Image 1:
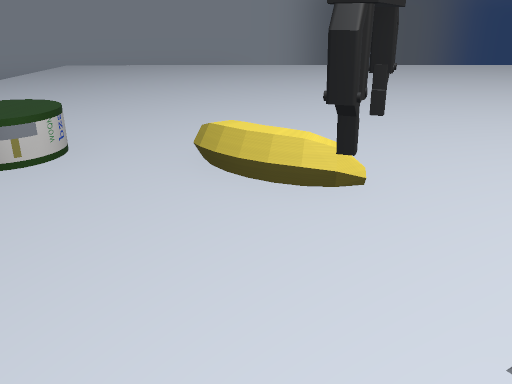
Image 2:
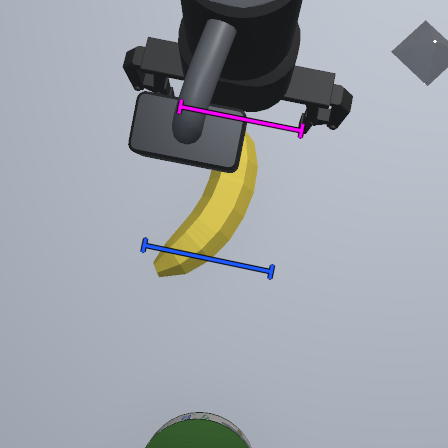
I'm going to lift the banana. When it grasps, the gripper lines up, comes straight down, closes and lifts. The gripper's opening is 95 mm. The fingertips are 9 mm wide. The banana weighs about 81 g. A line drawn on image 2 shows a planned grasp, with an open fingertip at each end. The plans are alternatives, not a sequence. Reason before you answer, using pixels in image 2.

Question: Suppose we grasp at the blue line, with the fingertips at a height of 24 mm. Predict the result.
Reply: Open fingertips: (144, 245) and (271, 271)
Way in: clear.
The fingers overlap it by 6 mm from their tips.
They meet a corner or a slope.
That's too steep for friction to hold.
Answer: It slips out of the fingers as they lift.

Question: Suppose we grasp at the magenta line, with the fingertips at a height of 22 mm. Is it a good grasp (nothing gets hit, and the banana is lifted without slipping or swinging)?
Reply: Open fingertips: (180, 106) and (301, 130)
Way in: clear.
Between the pads: nothing. They close 7 mm short of it.
Answer: No.
